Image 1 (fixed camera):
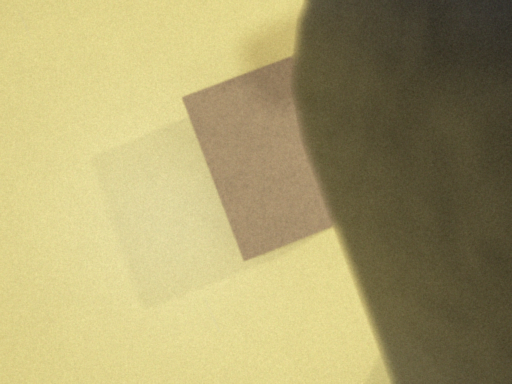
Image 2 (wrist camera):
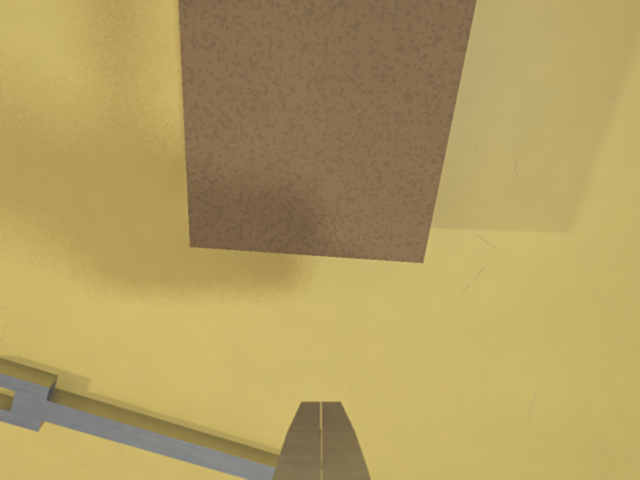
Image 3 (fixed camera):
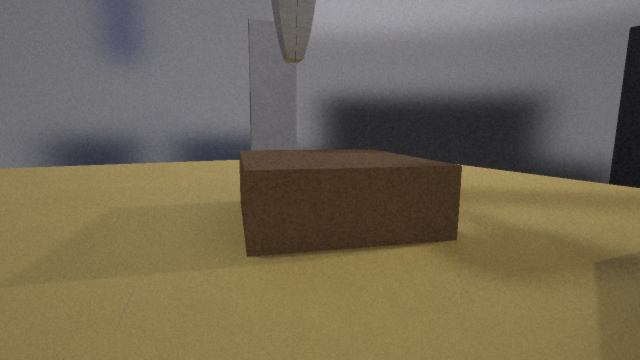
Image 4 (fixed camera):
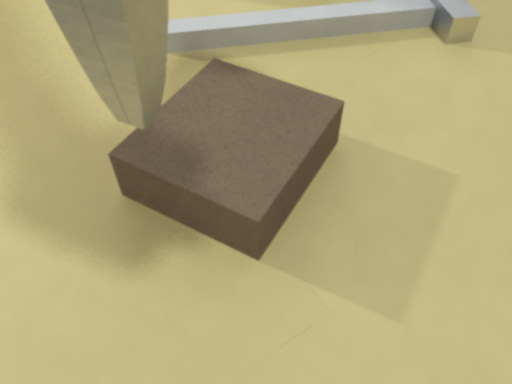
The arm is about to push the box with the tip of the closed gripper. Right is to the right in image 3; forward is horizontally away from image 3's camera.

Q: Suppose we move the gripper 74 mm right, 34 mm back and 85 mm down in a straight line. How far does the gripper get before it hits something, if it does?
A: About 76 mm
